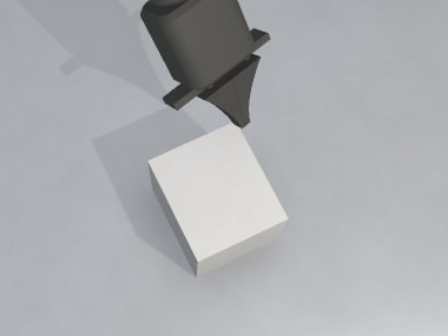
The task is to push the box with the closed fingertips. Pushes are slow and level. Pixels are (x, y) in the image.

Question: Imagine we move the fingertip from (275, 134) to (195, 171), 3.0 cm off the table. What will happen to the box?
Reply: It slides, and turns counterclockwise by about 45° (seen from above).
